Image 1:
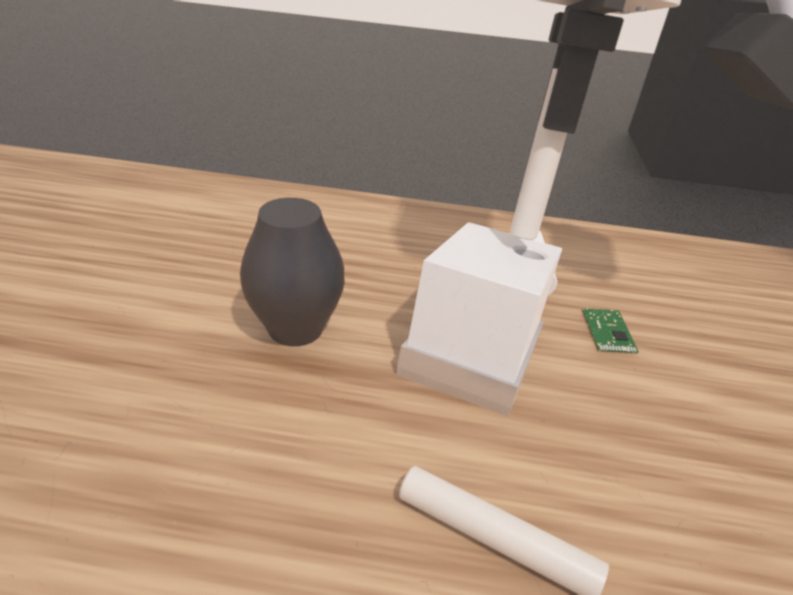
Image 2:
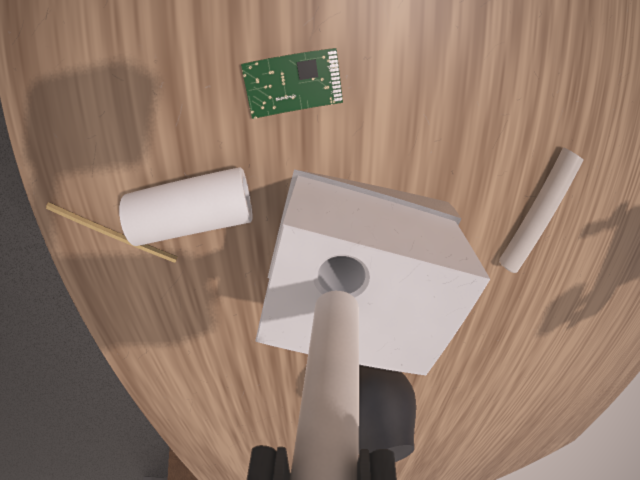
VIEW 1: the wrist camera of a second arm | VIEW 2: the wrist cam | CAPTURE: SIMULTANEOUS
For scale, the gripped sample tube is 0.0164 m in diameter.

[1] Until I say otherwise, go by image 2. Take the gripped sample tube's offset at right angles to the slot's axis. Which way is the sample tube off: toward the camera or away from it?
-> Away from the camera, 6.5 mm.
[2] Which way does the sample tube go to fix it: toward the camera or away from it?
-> Toward the camera, 6.5 mm.
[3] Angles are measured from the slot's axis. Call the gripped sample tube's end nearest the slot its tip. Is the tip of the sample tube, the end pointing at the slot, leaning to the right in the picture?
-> Yes
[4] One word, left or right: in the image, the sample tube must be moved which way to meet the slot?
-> right
